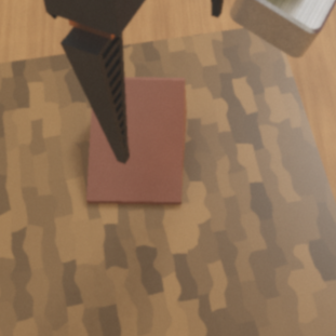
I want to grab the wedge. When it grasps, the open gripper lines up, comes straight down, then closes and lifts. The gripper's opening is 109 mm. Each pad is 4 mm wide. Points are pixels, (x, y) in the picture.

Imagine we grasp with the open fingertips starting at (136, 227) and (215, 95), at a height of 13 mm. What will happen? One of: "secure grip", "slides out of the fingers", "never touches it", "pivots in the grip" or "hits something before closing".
slides out of the fingers
